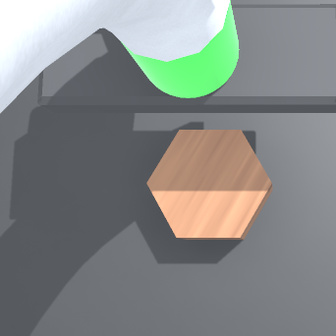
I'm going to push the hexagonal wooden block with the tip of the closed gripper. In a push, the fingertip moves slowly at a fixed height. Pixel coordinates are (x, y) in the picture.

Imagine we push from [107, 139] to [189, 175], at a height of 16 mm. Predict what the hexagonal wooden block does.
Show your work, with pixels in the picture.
In the picture, it goes mostly right.
The center of mass is at [212, 186].
The push's line passes through the center of mass.
Pushing right, through the center of mass, slides it with almost no turn.
Answer: It slides along with almost no turn.
